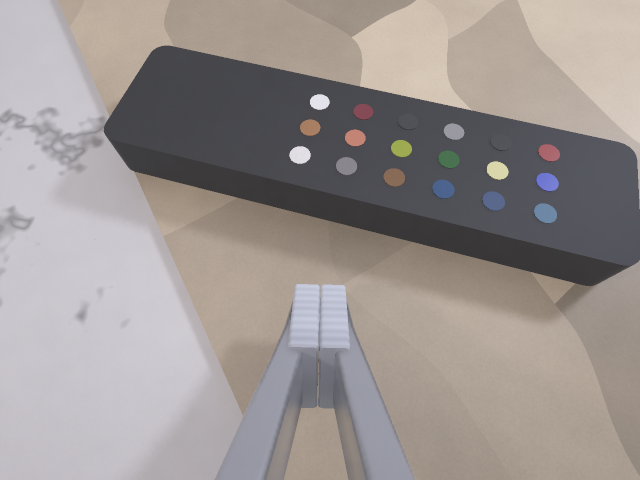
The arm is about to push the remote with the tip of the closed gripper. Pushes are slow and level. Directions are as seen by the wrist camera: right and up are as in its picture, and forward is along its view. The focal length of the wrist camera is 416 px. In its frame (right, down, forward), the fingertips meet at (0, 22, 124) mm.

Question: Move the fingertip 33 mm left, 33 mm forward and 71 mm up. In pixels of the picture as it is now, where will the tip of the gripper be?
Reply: (231, 111)

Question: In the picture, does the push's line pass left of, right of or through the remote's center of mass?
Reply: Left of it

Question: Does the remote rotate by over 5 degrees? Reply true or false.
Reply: true

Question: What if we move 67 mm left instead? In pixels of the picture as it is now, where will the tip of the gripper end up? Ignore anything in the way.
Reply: (96, 313)

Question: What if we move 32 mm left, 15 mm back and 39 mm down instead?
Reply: (198, 471)

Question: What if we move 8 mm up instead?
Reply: (319, 284)
